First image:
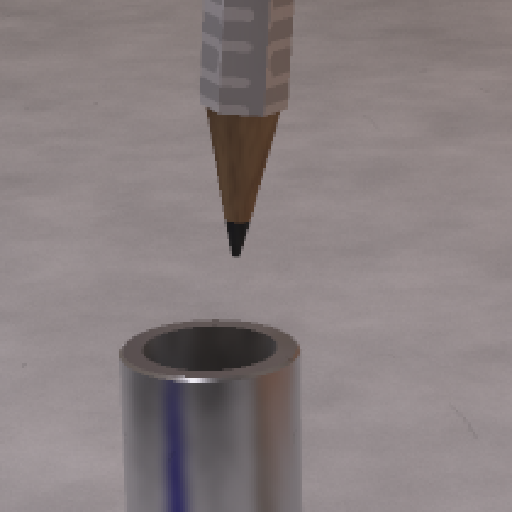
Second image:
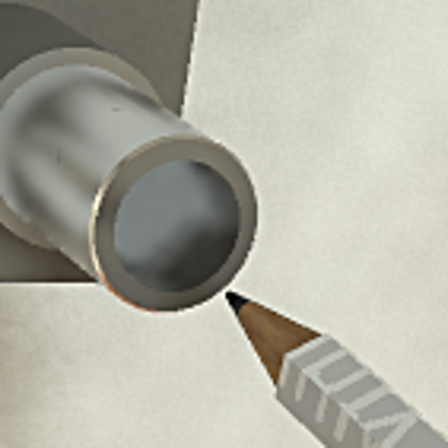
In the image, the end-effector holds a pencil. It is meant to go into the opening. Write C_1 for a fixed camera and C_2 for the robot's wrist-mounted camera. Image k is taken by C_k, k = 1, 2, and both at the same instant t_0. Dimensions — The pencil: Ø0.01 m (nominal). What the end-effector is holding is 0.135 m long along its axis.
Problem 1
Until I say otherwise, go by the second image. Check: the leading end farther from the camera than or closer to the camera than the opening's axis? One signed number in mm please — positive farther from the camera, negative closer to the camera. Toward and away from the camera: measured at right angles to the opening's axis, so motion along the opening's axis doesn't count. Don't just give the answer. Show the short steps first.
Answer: The second image: leading end at (229, 294), opening at (179, 228)
The first image: leading end at (235, 255), opening at (209, 347)
Let g be the gap along the axis, d the offset away from the second image's camera, and s the offset downward in the second image
s ≈ 2.7 mm
In the second image it looks 8.1 mm out along the axis: 0.6 g + 0.8 d - 0.01 s = 8.1
In the first image it looks 10.5 mm out along the axis: 0.94 g + 0.27 d - 0.19 s = 10.5
Solving: g = 11.2 mm, d = 1.7 mm
So: 1.7
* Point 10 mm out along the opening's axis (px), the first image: (207, 266)
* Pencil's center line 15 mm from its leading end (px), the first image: (242, 130)
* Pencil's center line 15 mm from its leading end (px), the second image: (300, 361)
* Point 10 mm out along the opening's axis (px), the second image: (226, 262)
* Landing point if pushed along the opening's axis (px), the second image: (177, 255)
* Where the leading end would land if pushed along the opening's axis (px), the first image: (238, 346)
